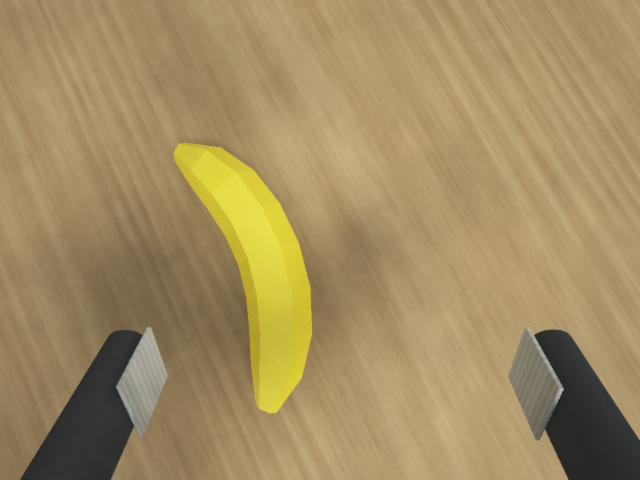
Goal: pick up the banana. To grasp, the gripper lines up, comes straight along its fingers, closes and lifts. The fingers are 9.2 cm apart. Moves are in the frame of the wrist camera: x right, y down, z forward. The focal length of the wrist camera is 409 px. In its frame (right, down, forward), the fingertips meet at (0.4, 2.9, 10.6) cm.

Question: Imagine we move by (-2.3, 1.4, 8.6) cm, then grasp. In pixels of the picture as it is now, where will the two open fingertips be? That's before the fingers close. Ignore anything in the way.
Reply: (182, 332) and (377, 332)

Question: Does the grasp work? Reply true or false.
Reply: true

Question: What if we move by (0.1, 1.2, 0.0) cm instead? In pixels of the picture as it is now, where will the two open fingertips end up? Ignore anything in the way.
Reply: (162, 399) and (517, 401)

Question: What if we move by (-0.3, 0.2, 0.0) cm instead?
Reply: (150, 358) and (505, 359)

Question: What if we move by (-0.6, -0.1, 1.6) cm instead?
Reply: (162, 334) and (471, 334)

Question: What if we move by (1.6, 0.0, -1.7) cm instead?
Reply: (200, 373) and (628, 374)

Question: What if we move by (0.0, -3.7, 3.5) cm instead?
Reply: (199, 217) and (466, 215)
